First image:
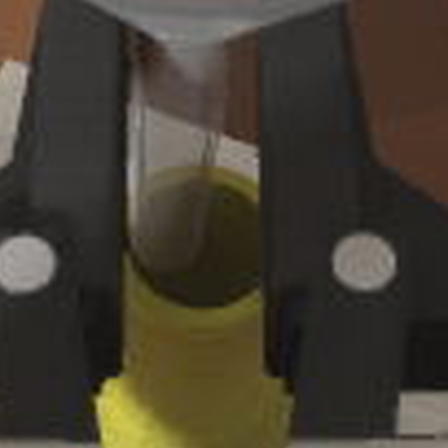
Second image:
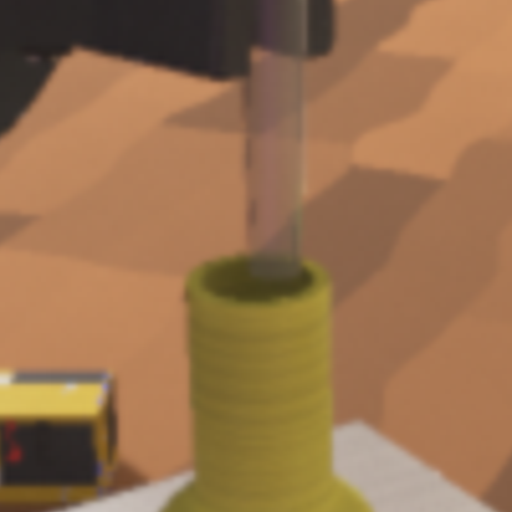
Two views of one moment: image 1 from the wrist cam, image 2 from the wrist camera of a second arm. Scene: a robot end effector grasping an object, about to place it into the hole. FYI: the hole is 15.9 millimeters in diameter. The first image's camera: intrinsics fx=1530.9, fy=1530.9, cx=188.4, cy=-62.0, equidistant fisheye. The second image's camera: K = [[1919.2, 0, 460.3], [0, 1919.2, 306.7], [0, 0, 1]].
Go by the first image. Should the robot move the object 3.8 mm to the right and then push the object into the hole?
Yes. It's already straight, so go ahead.
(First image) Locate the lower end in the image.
(165,240)
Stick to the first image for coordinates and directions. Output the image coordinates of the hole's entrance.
(201,243)
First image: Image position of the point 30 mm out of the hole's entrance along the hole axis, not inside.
(222,89)
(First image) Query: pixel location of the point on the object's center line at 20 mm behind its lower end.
(175,140)
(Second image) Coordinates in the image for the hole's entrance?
(257,279)
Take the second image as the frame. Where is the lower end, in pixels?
(275,269)
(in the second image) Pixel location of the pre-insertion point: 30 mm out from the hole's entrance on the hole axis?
(250,68)
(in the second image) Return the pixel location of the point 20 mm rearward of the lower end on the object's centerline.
(273,132)
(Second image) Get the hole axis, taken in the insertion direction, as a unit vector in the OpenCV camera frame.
[-0.01, 0.92, 0.39]
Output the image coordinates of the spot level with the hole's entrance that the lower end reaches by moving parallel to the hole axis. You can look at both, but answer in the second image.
(275,270)
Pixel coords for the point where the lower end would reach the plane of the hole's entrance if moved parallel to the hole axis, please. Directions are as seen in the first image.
(165,241)
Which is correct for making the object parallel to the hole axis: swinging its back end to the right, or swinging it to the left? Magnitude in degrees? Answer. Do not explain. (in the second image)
0.8 degrees left
